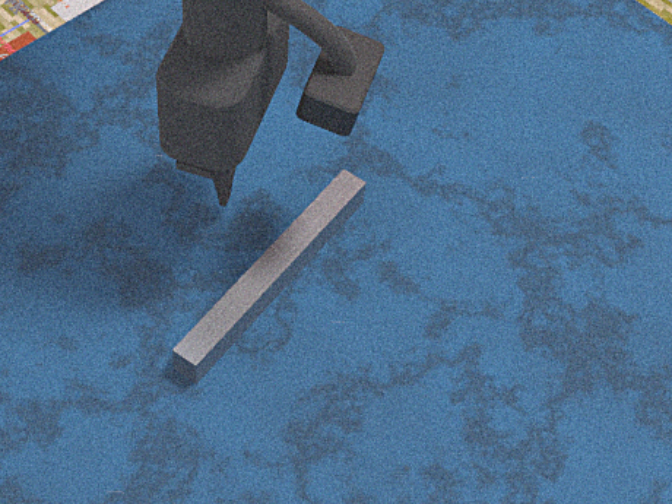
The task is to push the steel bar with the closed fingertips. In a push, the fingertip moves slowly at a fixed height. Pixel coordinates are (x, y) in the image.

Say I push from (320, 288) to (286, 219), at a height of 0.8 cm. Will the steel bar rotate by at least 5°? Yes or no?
Yes
